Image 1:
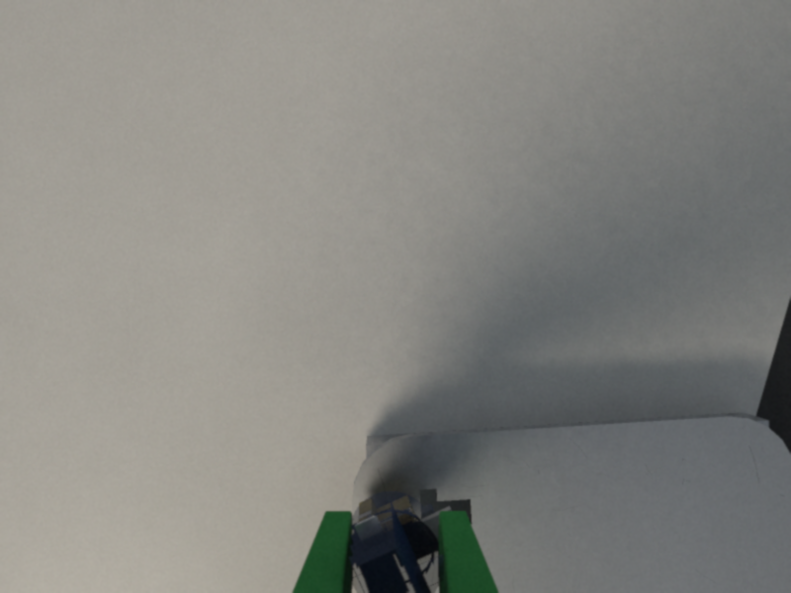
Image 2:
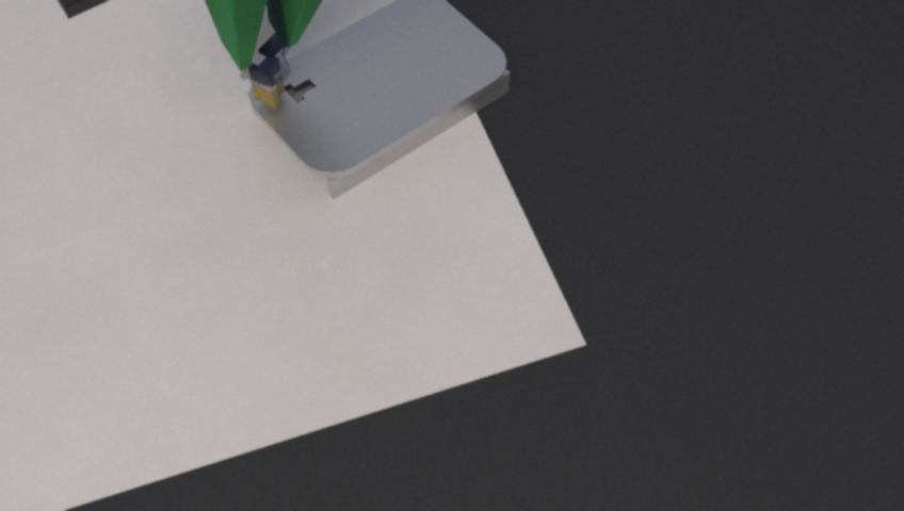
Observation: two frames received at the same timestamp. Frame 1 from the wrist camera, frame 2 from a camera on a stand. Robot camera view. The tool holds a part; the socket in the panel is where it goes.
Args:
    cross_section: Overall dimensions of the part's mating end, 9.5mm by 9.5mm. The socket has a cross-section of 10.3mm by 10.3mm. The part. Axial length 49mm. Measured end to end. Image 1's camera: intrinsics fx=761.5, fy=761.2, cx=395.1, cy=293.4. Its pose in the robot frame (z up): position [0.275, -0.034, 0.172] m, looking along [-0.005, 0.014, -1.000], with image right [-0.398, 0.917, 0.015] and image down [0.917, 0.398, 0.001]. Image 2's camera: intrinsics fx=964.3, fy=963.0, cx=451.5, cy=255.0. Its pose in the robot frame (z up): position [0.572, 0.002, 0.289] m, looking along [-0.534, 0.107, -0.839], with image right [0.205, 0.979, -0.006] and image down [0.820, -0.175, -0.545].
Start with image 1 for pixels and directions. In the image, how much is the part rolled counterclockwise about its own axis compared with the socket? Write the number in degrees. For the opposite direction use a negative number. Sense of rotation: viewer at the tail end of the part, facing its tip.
20

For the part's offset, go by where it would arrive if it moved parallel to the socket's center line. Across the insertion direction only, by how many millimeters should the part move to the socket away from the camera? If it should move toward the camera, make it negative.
+2.4 mm

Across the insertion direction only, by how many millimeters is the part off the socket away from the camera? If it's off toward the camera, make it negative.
-2.4 mm

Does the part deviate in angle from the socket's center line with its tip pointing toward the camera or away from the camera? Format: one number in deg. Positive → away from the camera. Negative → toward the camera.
0

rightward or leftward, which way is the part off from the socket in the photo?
leftward

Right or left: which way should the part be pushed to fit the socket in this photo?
It should be pushed to the right.

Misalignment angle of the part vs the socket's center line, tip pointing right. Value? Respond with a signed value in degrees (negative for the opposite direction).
-1

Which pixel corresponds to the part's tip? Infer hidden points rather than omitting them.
(389, 513)

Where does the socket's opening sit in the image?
(446, 513)

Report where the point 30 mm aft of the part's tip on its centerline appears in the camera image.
(395, 567)

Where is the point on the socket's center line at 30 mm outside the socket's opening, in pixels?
(460, 565)

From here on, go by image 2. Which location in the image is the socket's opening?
(301, 88)

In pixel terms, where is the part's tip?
(272, 96)

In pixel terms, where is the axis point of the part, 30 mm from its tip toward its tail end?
(261, 37)

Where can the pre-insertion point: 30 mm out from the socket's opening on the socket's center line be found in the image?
(289, 30)

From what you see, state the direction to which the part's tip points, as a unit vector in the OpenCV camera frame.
[-0.02, 0.55, 0.83]

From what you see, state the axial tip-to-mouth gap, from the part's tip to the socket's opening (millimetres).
2.4 mm

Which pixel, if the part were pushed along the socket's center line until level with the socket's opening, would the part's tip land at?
(274, 101)

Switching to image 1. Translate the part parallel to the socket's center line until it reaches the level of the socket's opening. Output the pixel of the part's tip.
(389, 510)

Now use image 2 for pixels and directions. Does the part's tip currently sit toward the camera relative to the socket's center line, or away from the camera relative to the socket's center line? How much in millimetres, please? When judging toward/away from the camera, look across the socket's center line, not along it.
toward, 3.6 mm
